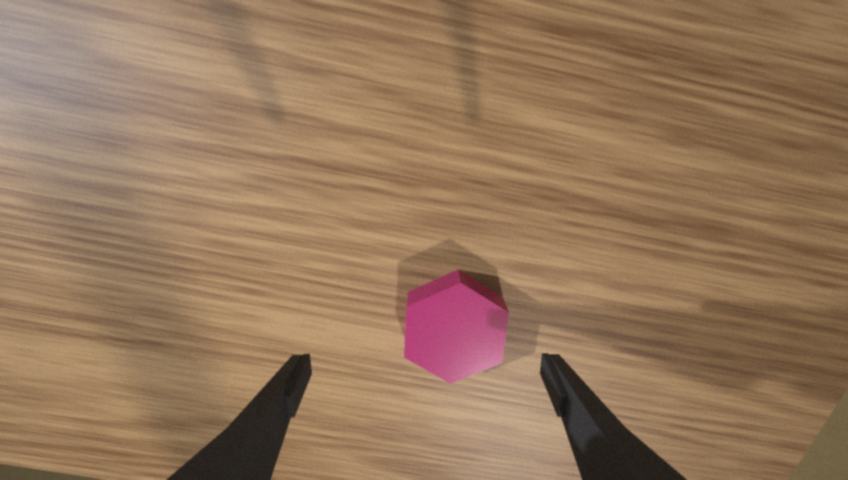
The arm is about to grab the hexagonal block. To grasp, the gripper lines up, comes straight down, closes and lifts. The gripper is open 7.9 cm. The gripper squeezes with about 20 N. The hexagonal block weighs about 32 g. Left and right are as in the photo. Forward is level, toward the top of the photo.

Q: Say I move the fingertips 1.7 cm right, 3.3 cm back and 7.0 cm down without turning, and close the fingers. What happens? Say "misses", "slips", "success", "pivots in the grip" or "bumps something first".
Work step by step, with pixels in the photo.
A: Open fingertips: (383, 336) and (532, 336)
Their height above the table: 0.4 cm
Way in: clear.
The fingers overlap it by 1.2 cm from their tips.
Width at the pads: 4.9 cm
Once gripped, the pads press on it head-on.
Weight: about 32 g
Center of mass: (454, 327), 0.8 cm horizontally from the middle of where it's gripped
The pads can hold that.
Answer: success
